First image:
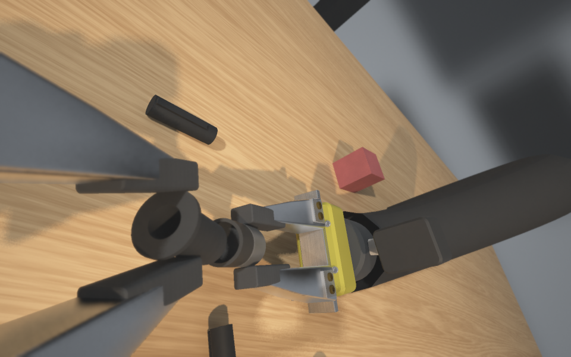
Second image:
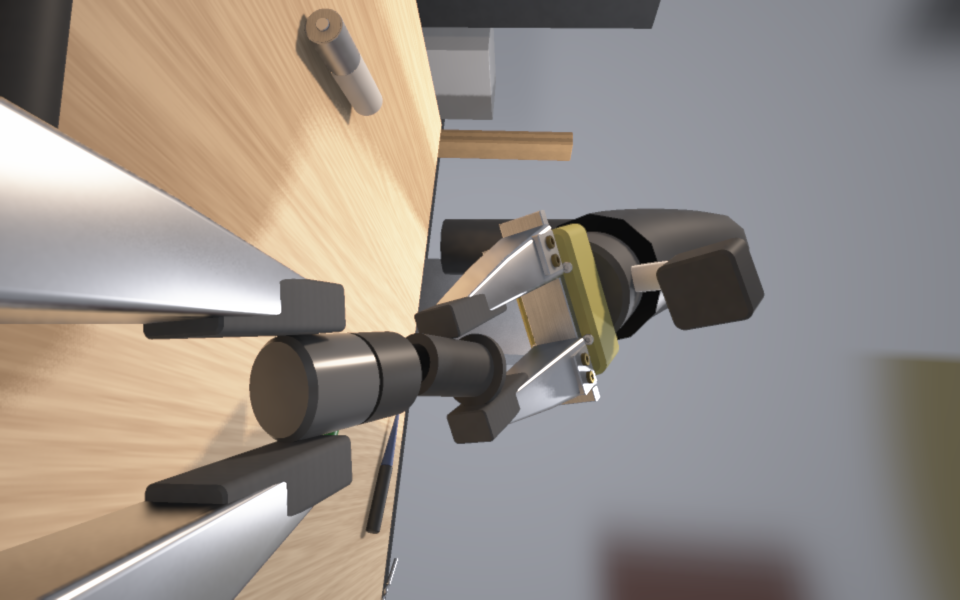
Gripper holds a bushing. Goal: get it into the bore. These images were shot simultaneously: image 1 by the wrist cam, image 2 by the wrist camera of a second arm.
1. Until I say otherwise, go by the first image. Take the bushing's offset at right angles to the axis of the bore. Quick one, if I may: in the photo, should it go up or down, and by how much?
Up, 1.4 mm

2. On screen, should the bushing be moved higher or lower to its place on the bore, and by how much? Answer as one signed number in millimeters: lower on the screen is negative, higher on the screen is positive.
+1.4 mm

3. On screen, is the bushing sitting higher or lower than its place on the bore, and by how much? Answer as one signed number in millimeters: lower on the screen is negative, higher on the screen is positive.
-1.4 mm

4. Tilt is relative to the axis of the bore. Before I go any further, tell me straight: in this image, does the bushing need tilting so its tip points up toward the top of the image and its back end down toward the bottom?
Yes

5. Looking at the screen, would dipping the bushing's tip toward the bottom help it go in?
No
